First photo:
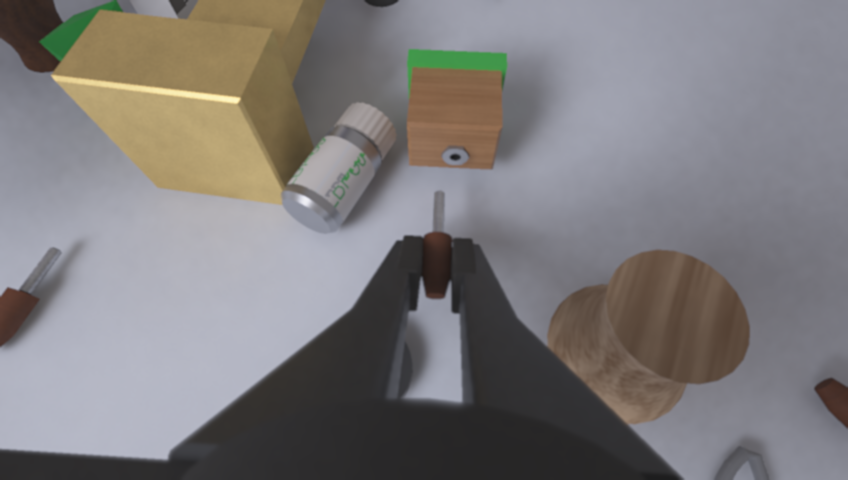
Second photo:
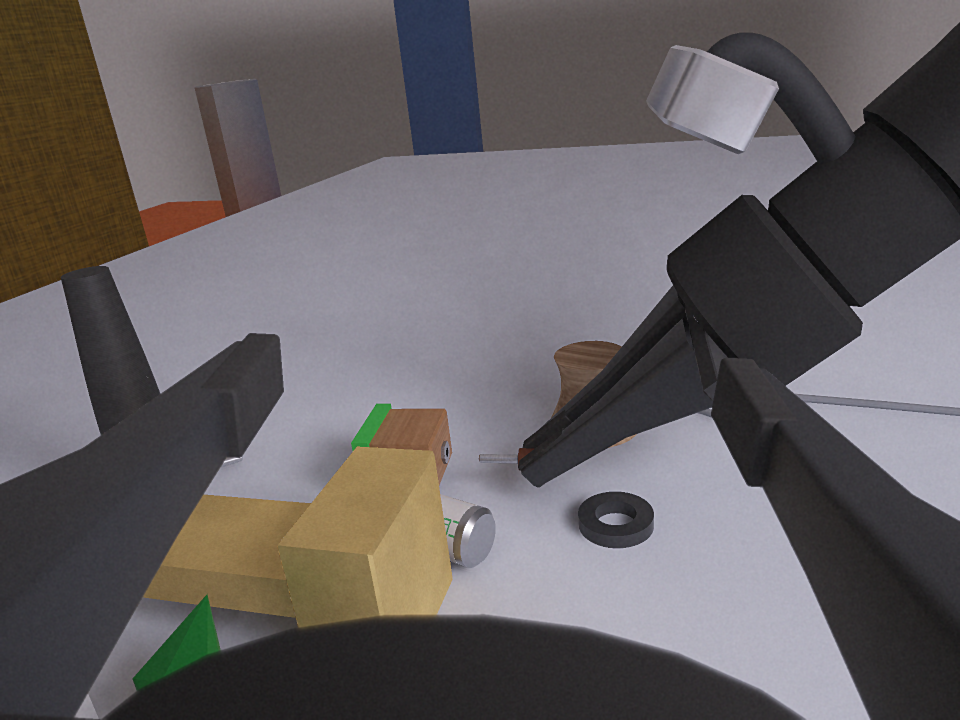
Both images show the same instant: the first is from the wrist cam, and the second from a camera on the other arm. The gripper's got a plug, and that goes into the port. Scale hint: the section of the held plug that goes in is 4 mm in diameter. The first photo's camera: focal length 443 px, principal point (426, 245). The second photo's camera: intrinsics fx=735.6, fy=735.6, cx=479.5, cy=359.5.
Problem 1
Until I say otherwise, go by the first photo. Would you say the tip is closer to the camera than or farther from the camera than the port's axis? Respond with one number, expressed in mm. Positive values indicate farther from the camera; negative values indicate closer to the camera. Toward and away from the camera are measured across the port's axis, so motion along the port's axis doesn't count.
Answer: -0.1
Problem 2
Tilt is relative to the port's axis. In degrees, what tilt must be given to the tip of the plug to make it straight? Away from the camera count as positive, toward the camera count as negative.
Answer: +2°
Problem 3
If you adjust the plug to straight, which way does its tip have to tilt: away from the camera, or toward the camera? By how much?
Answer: Away from the camera, 2 degrees
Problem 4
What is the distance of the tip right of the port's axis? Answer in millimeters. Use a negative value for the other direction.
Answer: -5.1
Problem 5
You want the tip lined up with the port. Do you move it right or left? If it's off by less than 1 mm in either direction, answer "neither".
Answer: Right
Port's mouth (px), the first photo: (455, 157)
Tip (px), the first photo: (439, 192)
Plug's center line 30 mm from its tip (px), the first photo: (436, 270)
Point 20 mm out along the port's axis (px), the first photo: (453, 202)
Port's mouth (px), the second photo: (447, 452)
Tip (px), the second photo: (479, 458)
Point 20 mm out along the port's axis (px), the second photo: (490, 452)
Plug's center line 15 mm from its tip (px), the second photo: (512, 459)
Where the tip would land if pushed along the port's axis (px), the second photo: (444, 458)
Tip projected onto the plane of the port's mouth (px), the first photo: (441, 156)
